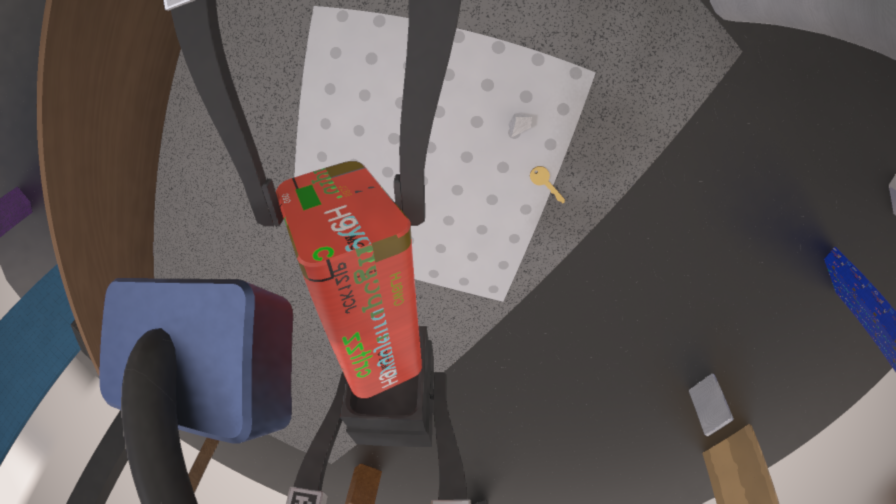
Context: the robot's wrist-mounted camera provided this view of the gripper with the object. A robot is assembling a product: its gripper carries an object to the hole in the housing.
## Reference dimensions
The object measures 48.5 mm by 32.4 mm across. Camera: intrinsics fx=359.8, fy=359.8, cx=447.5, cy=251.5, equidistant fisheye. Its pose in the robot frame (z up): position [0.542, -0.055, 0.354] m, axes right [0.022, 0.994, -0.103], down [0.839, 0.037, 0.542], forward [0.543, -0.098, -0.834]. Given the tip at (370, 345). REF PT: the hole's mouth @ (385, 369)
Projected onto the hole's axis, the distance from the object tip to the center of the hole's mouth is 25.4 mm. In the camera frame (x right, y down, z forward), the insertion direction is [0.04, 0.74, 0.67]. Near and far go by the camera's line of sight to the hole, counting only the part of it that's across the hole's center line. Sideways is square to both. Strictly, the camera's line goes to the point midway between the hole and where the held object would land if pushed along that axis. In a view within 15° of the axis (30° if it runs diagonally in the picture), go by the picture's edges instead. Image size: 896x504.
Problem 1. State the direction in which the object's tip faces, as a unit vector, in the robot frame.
[0.98, -0.05, -0.16]
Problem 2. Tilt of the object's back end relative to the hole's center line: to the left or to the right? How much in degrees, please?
Right, 2 degrees
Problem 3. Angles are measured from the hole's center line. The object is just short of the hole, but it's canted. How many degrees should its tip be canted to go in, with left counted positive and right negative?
-2°
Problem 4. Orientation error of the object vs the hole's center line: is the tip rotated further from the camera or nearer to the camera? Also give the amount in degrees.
Further, 2 degrees
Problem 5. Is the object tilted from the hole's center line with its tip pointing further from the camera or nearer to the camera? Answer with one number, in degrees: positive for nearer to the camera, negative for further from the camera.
-2
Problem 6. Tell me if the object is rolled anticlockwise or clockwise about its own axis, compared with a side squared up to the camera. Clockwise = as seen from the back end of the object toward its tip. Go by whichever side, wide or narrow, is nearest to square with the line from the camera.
Anticlockwise
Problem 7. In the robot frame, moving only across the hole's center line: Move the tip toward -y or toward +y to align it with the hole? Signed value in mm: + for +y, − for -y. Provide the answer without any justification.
2
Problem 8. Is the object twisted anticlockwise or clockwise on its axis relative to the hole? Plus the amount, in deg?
Anticlockwise, 31 degrees
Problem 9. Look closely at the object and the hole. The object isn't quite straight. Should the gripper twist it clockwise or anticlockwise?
clockwise
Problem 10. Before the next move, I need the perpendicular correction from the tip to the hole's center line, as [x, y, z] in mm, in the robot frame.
[-0.3, 2.3, -2.1]
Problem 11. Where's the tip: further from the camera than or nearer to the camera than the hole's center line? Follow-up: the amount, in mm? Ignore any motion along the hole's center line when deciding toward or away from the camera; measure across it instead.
Nearer, 1 mm
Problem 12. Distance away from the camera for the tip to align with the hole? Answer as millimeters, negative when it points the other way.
1
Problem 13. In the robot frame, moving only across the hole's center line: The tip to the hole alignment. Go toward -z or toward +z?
-z
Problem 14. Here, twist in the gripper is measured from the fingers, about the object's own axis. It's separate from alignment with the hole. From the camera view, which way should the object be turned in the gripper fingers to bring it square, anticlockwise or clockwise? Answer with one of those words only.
clockwise
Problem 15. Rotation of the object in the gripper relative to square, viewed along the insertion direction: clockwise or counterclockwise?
Counterclockwise
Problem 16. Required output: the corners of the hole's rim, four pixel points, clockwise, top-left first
(361, 330), (420, 330), (415, 414), (347, 411)
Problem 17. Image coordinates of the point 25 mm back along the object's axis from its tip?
(360, 311)
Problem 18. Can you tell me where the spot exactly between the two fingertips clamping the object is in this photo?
(337, 222)
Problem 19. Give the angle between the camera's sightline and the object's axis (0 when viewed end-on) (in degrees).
34 degrees
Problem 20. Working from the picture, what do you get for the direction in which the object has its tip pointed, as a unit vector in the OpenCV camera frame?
[-0.01, 0.74, 0.68]
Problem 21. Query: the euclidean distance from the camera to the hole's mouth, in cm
18.8 cm
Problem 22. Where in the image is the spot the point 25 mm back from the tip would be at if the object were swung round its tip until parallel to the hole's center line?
(357, 310)
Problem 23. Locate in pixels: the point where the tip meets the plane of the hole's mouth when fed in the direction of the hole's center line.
(380, 372)
